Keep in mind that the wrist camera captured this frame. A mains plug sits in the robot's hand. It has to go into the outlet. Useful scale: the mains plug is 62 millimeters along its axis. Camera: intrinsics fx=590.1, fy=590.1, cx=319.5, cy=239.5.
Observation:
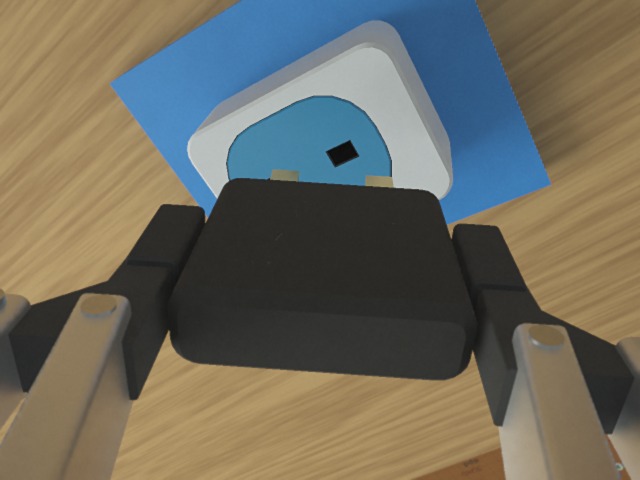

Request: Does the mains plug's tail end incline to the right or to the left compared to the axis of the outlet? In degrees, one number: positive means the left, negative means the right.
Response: -4

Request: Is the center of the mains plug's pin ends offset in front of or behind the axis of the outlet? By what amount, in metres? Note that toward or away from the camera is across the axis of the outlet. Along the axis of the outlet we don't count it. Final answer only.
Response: 0.0097 m in front

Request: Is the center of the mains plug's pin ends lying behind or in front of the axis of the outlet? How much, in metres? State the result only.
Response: 0.0097 m in front

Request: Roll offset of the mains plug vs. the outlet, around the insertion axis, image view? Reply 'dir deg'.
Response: cw 32

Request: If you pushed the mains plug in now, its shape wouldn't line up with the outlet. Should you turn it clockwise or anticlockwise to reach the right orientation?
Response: Turn it anticlockwise.

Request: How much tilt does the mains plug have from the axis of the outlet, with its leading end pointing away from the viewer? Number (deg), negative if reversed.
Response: 6

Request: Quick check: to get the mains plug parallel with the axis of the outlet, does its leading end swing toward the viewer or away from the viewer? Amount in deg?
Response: 6° toward

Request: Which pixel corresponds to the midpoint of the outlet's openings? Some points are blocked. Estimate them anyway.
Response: (307, 170)

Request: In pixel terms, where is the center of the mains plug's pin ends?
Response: (332, 180)

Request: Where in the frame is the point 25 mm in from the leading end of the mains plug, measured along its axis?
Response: (328, 228)

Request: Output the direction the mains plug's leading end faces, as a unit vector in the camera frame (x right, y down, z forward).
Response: [0.05, -0.48, 0.88]

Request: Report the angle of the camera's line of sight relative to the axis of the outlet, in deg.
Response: 28

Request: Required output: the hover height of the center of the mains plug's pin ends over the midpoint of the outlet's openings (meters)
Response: 0.0194

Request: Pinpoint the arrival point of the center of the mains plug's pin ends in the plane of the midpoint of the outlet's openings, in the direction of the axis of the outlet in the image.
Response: (341, 147)

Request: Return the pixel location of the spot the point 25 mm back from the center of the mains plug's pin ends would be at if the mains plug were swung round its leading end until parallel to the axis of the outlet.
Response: (316, 235)

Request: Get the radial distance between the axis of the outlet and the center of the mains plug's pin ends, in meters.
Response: 0.0118
